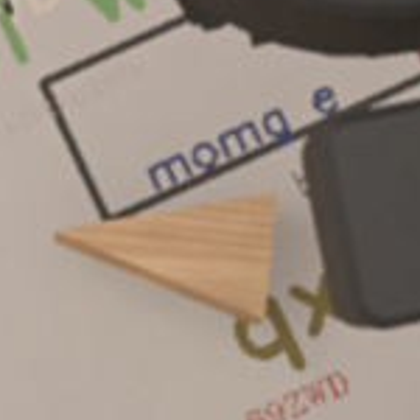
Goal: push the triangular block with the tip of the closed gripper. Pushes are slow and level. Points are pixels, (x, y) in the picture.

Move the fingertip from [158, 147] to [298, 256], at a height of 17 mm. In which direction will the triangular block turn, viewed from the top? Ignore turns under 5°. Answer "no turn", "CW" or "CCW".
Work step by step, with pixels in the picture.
In the picture, it goes mostly right.
The center of mass is at [196, 252].
The push's line passes above the center of mass.
Pushing right, above the center of mass, turns it clockwise.
Answer: CW
